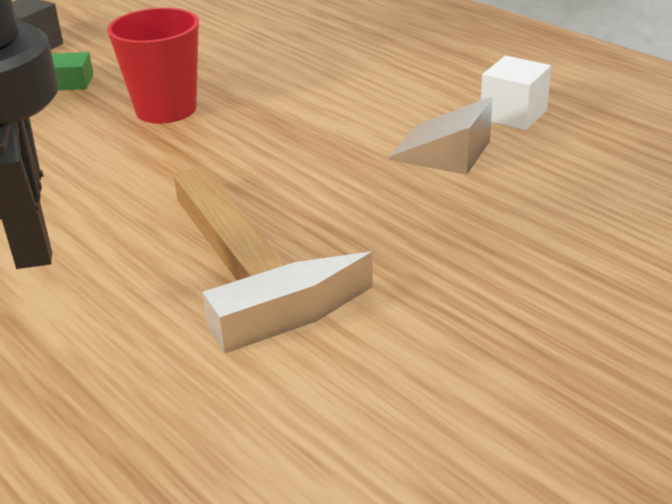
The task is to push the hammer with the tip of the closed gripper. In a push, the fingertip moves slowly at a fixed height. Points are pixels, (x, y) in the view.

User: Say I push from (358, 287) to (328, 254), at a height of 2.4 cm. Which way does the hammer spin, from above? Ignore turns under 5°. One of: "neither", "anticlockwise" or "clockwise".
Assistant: anticlockwise
